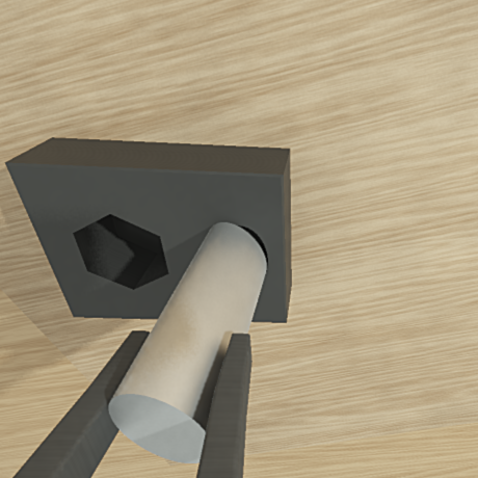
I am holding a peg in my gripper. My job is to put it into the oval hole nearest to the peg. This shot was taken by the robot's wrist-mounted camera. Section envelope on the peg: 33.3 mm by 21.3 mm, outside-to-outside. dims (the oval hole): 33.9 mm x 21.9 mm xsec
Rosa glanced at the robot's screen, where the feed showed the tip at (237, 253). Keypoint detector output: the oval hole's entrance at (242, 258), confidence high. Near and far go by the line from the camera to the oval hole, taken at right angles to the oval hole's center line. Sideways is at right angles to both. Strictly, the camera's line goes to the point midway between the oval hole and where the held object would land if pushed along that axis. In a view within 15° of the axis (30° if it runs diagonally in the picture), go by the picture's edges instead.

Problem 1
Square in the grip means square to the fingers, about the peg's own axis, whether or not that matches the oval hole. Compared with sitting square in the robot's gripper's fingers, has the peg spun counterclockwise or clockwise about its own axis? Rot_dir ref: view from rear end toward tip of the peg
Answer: counterclockwise
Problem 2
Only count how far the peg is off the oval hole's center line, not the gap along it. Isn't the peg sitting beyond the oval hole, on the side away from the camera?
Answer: No
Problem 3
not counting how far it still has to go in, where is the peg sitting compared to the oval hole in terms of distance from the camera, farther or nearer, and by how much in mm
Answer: nearer, 2.2 mm
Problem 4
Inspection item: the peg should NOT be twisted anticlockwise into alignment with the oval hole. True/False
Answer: True
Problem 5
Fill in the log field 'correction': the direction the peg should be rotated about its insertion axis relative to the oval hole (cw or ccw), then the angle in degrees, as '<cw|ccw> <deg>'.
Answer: cw 25
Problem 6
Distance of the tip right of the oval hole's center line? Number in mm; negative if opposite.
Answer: -2.4
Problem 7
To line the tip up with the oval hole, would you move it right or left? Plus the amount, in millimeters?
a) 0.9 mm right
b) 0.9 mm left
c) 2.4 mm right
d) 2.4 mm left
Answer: c
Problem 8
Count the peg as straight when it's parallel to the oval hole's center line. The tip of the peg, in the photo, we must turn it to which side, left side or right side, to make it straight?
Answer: left
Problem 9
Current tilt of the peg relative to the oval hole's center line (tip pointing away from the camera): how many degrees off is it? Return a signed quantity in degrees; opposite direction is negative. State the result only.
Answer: -1
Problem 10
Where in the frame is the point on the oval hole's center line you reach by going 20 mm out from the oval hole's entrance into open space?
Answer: (231, 291)
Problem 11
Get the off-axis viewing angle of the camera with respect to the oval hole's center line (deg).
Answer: 41°
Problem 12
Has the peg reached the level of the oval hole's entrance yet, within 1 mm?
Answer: yes
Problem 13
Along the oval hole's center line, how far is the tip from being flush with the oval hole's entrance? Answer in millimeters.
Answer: 0.6 mm
